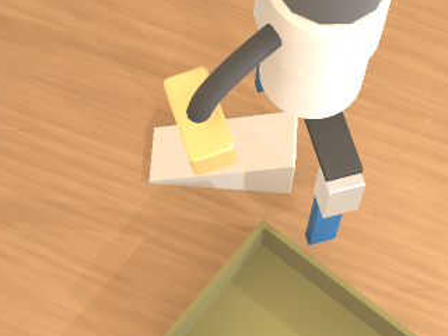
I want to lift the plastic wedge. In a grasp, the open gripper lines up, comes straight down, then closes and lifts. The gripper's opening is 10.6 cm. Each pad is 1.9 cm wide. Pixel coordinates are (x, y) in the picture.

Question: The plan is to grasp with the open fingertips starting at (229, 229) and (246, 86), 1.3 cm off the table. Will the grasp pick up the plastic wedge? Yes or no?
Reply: Yes
